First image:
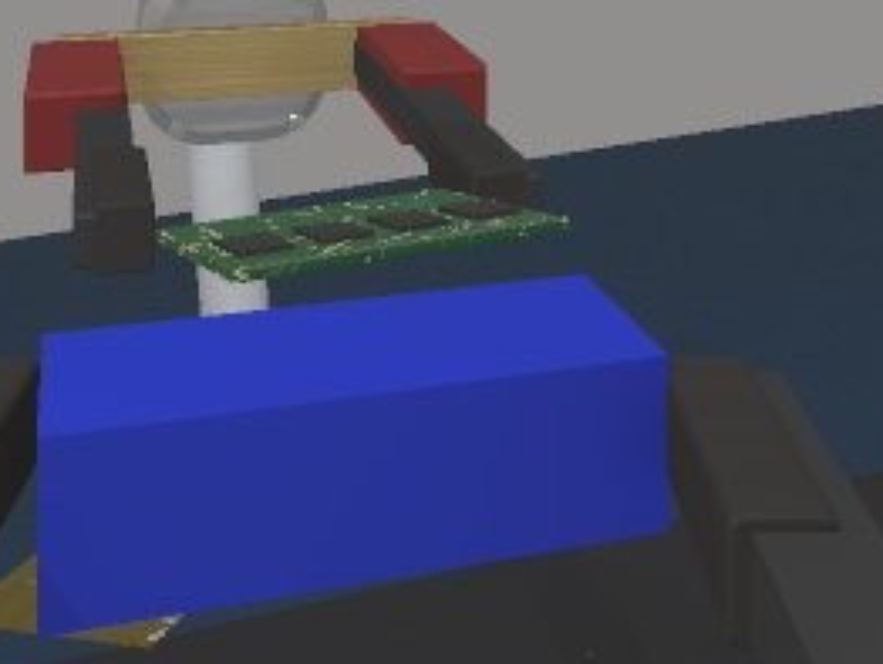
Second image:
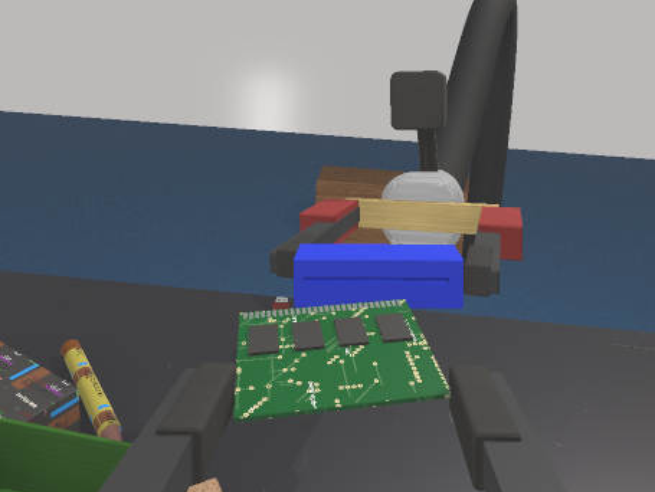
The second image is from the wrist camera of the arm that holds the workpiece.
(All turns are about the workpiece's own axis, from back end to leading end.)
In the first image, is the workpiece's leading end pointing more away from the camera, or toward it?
toward
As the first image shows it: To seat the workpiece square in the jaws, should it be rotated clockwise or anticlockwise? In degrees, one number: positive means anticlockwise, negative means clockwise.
-1
